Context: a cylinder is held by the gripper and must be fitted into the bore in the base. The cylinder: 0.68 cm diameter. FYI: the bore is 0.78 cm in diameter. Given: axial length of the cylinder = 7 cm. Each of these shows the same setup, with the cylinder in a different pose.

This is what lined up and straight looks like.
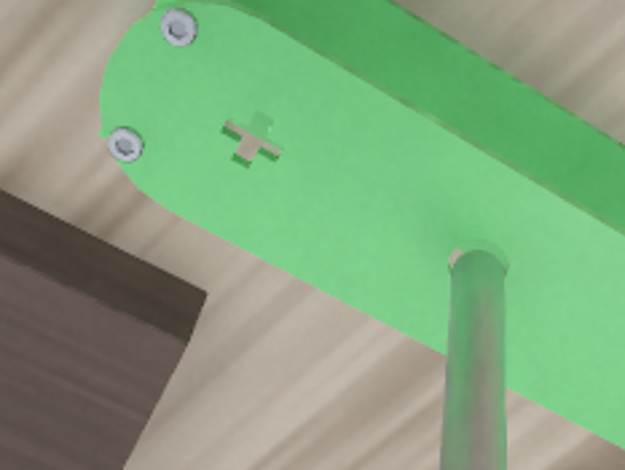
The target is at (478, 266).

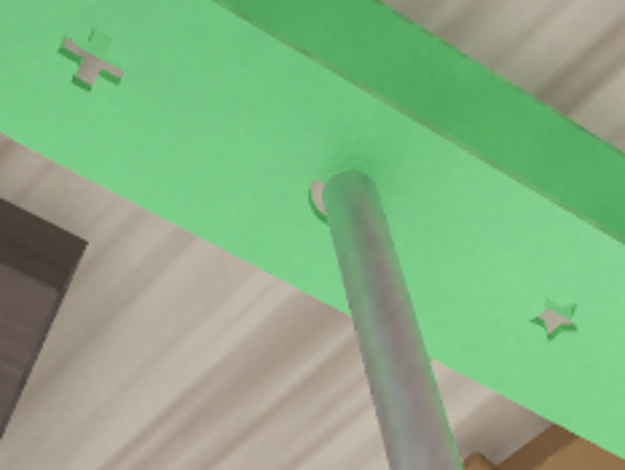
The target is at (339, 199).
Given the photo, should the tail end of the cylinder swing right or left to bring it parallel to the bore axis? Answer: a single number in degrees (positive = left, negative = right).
17
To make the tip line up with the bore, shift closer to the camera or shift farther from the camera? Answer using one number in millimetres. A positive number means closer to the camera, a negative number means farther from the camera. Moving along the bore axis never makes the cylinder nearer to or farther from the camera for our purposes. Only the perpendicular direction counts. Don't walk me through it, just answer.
-2
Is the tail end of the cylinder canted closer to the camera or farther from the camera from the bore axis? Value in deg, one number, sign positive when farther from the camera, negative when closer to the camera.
7
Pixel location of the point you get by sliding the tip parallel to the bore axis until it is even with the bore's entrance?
(352, 185)

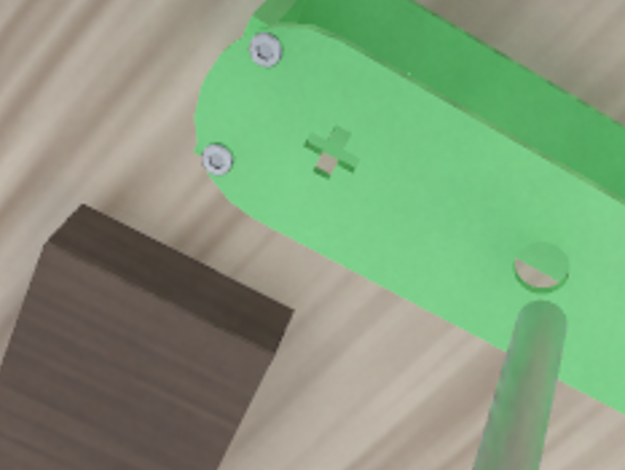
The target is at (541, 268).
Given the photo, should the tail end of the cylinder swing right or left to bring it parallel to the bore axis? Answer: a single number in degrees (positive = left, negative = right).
-4
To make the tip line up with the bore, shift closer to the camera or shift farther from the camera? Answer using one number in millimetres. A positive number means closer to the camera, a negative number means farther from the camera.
3
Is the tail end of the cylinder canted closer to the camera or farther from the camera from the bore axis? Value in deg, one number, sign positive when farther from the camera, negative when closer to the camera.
-3
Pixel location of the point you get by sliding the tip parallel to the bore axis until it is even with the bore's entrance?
(544, 285)

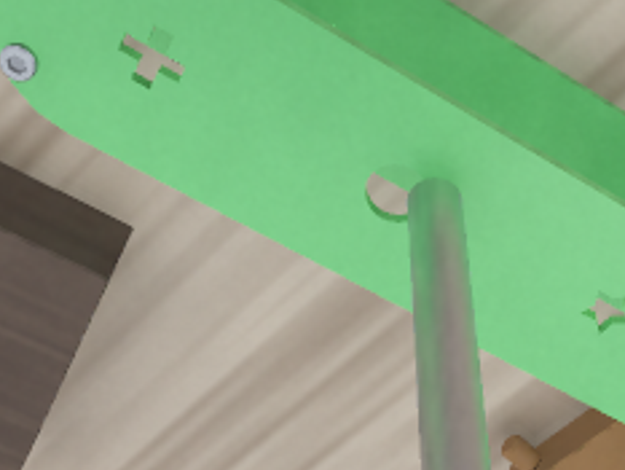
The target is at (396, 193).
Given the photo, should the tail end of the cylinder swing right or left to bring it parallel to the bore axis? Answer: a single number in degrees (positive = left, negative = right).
6
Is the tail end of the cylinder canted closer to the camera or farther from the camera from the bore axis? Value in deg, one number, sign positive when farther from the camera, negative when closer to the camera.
7
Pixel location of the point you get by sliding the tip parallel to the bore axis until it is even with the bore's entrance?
(435, 194)

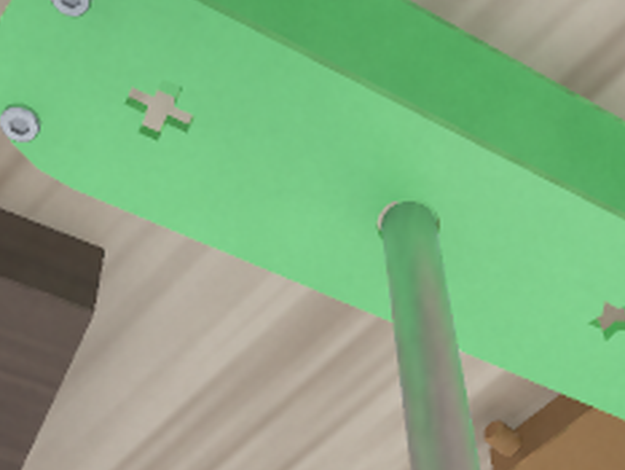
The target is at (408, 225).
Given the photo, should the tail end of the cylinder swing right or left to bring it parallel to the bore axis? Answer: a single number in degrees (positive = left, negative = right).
0
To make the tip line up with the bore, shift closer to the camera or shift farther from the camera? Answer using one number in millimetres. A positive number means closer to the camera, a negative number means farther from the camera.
0
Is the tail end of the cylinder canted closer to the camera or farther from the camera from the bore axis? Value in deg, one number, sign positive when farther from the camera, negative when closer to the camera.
0
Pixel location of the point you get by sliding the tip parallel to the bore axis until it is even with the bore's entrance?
(408, 224)

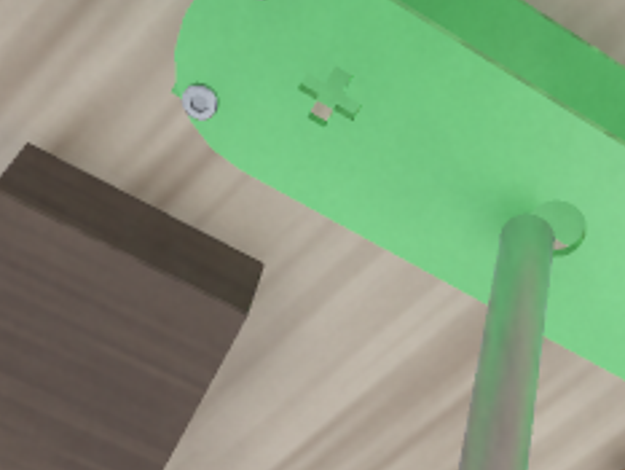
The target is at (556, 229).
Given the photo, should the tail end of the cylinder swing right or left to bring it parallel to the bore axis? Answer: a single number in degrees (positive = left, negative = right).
-6
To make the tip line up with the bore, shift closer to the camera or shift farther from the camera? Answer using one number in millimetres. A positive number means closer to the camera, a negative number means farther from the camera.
0
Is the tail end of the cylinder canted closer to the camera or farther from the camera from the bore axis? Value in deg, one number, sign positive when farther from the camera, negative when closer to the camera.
5
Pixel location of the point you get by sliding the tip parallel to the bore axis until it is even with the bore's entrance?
(527, 231)

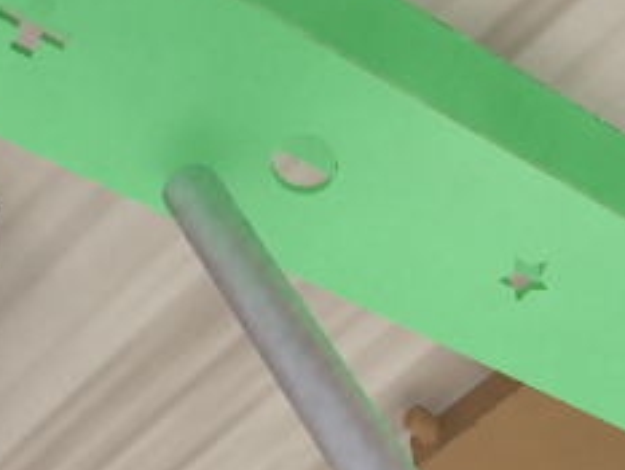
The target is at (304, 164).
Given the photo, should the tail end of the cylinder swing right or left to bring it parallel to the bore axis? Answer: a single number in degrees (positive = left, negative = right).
24
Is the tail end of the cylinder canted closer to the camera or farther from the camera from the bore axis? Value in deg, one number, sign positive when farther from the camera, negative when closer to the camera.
9
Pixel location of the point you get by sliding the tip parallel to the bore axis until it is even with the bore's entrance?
(192, 170)

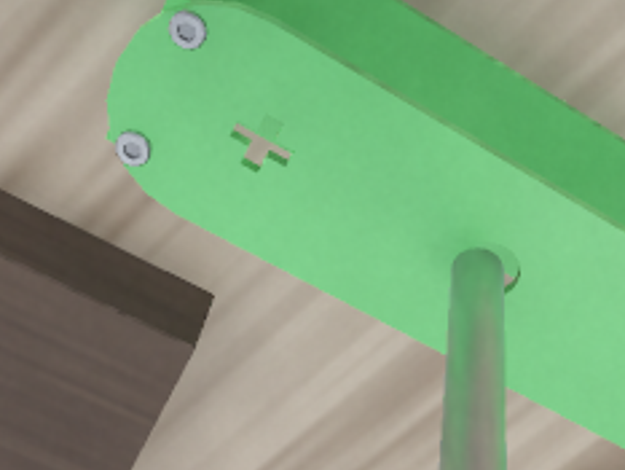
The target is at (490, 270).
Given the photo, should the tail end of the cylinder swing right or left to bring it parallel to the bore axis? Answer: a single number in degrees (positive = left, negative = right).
0
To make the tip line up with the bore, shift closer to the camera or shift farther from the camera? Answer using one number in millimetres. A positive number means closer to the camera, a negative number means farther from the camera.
0
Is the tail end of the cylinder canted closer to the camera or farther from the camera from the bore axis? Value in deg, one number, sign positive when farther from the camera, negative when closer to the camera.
0
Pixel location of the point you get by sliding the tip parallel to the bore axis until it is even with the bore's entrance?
(477, 271)
